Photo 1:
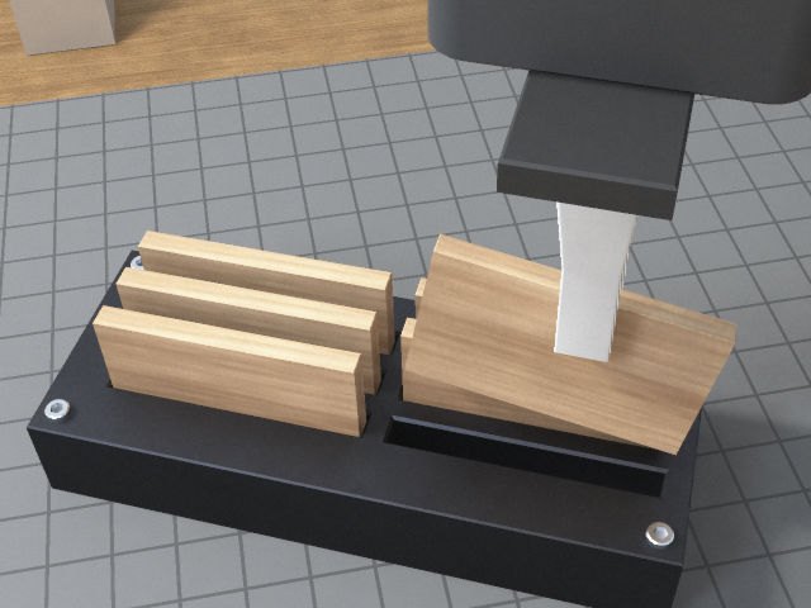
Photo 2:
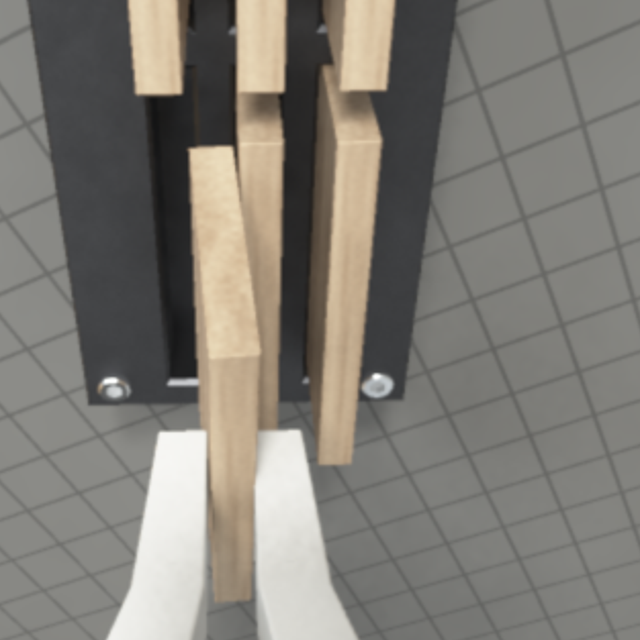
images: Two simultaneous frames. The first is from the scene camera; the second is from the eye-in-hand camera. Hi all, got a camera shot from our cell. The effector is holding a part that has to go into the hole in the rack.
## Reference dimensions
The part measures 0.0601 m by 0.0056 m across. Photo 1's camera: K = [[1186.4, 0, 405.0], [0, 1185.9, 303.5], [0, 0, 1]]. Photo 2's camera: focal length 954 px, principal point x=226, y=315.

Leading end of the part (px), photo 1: x=541, y=403
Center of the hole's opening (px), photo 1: x=524, y=455
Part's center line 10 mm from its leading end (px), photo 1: x=552, y=372
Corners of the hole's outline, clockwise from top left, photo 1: x=393, y=418, x=666, y=471, x=662, y=496, x=386, y=440
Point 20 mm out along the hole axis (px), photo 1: x=529, y=399
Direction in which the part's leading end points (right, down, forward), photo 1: [-0.16, 0.69, 0.70]
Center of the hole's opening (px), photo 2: x=179, y=245
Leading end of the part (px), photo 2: x=213, y=300
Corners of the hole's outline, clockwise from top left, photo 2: x=146, y=70, x=192, y=69, x=205, y=381, x=170, y=382
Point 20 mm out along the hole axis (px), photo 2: x=175, y=322
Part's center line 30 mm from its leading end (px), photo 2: x=230, y=465
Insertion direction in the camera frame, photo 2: [0.00, -0.63, 0.78]
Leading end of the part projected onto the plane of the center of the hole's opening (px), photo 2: x=213, y=254
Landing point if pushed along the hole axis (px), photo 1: x=537, y=437
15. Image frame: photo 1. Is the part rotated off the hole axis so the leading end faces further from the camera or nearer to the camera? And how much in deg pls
Nearer, 3.3 degrees
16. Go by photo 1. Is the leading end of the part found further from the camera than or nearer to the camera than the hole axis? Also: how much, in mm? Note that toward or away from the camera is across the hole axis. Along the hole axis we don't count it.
Further, 5.3 mm
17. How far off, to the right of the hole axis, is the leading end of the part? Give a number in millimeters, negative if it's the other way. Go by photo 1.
+2.6
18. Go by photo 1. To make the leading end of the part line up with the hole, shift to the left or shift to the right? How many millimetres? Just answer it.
Left, 2.6 mm
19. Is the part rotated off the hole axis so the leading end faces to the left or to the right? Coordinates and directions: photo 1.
Left
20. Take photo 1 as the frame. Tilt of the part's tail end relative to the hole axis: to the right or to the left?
Right
